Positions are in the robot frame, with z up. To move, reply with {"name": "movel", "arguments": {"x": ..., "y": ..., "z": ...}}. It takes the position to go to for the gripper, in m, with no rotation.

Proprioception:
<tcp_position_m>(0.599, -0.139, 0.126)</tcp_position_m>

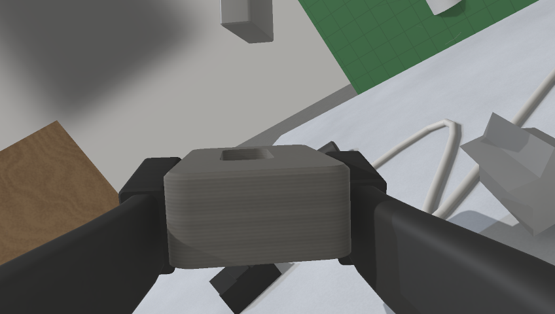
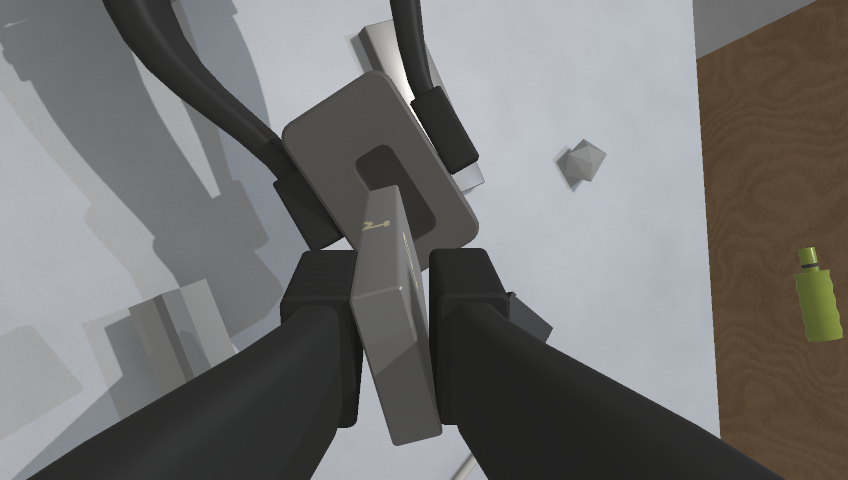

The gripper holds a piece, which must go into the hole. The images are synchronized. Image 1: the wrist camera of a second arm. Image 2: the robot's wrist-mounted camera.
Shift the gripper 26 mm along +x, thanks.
{"name": "movel", "arguments": {"x": 0.625, "y": -0.139, "z": 0.126}}
